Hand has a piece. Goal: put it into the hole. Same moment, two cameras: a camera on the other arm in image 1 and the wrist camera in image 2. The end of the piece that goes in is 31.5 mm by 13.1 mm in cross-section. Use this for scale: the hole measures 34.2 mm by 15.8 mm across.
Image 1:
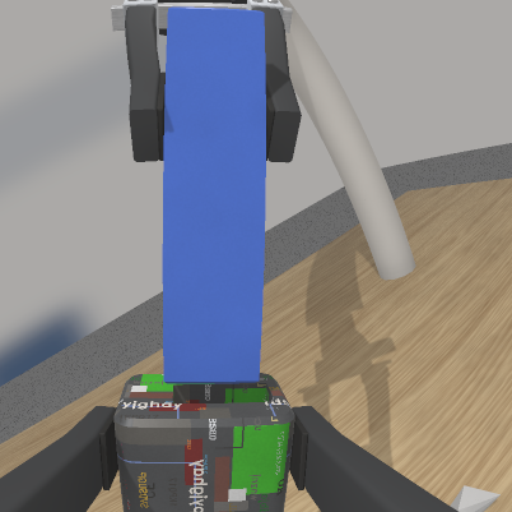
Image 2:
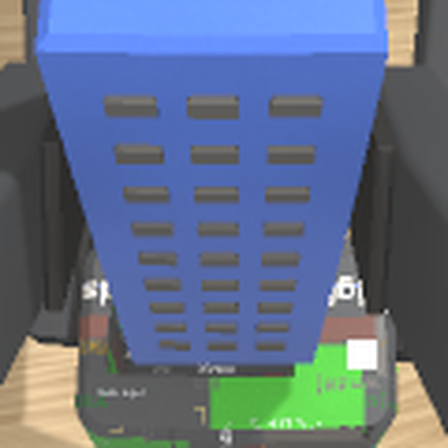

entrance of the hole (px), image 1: [222, 393]
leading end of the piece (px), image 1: [210, 377]
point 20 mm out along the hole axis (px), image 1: [223, 338]
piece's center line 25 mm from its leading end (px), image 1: [211, 307]
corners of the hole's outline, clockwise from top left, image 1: [173, 384], [266, 382], [274, 401], [172, 403]
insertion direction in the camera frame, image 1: [-0.01, 0.99, 0.16]
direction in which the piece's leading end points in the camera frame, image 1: [-0.01, 0.99, 0.14]
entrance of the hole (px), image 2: [201, 336]
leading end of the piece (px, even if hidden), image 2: [223, 331]
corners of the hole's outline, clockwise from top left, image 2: [110, 294], [294, 296], [295, 376], [105, 373]
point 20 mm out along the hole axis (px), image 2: [199, 306]
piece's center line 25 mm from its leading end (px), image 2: [222, 294]
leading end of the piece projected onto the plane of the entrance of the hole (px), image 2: [223, 339]
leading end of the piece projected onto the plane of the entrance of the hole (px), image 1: [210, 392]

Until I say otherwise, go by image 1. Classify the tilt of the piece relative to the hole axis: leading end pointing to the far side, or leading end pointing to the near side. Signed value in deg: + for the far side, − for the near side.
-1

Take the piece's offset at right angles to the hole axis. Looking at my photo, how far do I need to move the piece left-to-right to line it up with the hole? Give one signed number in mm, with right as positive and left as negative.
+4.2 mm
